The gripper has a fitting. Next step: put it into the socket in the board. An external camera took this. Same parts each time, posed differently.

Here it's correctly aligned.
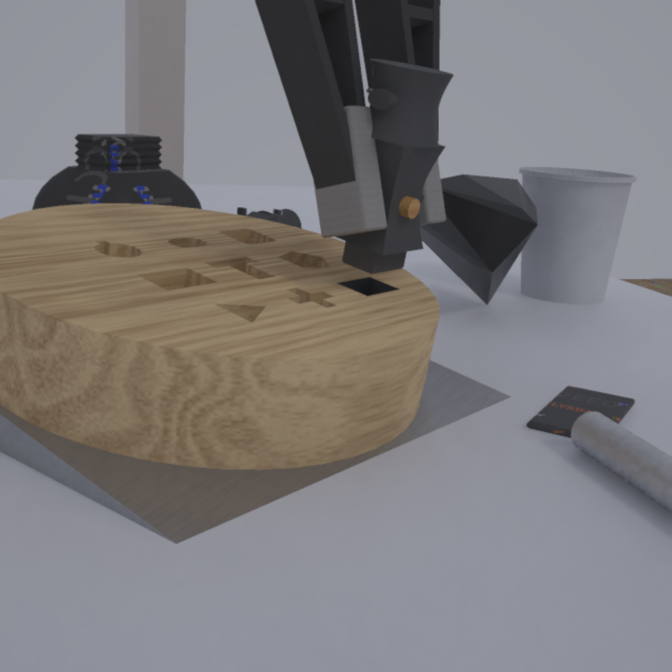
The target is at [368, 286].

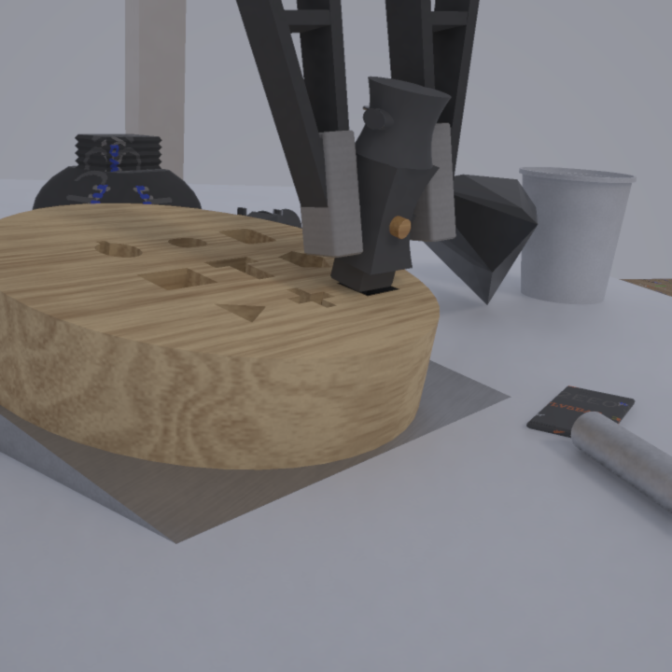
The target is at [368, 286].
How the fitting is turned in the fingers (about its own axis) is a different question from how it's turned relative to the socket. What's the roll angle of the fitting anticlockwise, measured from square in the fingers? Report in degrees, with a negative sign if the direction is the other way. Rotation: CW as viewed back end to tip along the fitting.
15
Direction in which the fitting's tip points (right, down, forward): [-0.22, 0.90, 0.37]
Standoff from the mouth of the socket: 1 mm

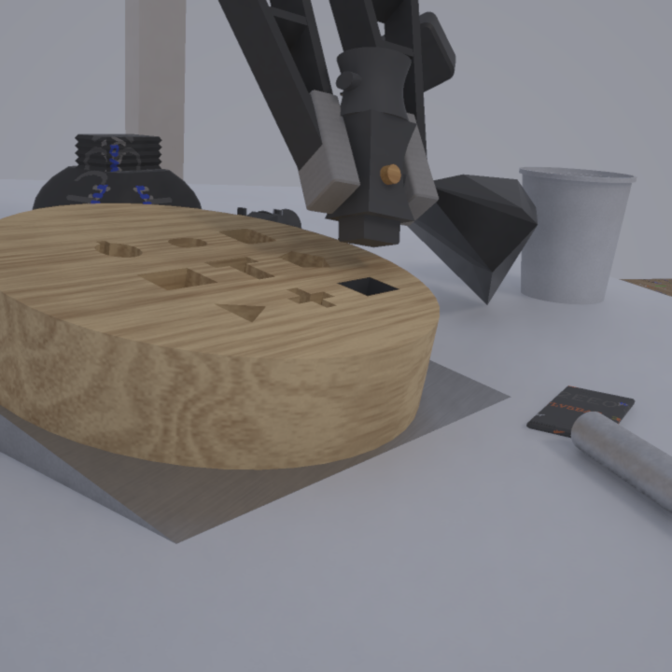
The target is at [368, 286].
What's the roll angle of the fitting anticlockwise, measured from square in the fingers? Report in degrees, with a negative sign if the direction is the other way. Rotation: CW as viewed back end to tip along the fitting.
8
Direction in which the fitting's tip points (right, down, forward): [-0.03, 1.00, -0.06]
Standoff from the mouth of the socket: 8 mm
